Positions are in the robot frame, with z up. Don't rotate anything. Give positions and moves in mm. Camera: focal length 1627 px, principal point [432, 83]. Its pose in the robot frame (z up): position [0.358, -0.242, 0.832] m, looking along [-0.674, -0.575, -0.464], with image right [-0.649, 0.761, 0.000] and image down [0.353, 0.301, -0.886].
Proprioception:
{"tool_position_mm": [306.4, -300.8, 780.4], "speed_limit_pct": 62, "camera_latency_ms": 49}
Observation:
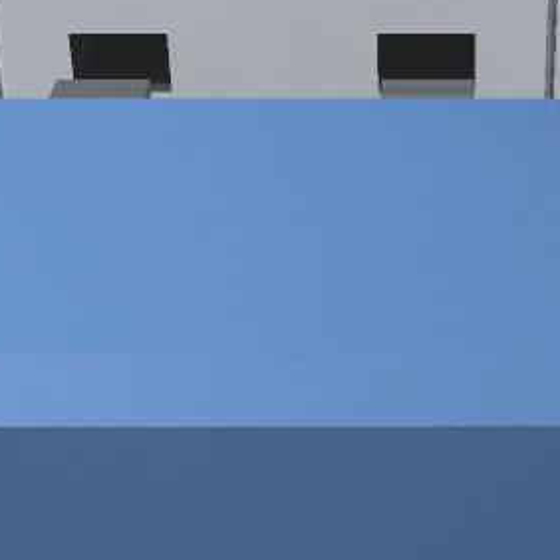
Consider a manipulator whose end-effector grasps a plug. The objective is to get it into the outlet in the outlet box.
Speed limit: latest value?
62%

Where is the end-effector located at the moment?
[306.4, -300.8, 780.4]
